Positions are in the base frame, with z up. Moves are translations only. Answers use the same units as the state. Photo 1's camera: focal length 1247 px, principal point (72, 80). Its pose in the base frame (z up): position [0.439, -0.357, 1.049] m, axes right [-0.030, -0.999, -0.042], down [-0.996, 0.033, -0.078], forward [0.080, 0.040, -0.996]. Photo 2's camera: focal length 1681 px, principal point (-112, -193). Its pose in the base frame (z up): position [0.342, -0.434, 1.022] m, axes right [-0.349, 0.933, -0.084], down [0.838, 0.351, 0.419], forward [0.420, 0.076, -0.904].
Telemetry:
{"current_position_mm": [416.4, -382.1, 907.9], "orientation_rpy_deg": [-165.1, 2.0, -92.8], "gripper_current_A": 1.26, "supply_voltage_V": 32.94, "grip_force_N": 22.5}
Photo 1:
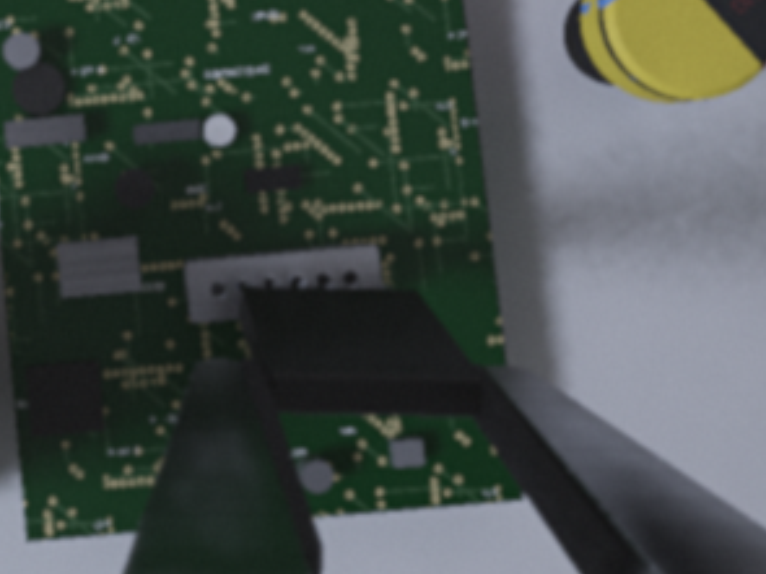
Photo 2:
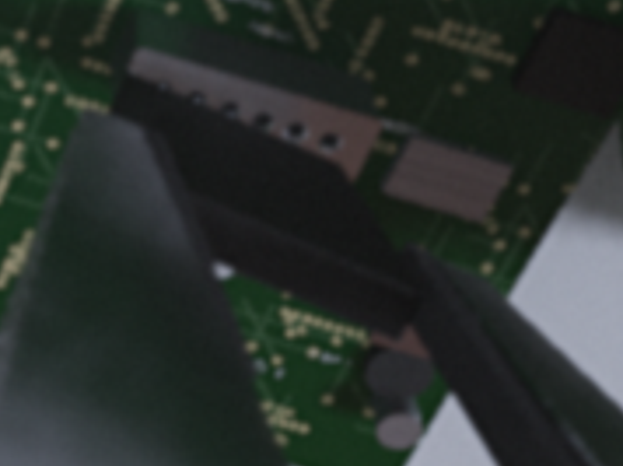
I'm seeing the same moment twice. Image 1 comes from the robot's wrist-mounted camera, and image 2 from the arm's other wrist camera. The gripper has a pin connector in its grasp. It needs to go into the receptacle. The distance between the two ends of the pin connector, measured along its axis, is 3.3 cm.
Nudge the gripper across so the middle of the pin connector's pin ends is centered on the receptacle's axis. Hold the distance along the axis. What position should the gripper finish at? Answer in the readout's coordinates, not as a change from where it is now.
[416.6, -378.0, 907.9]
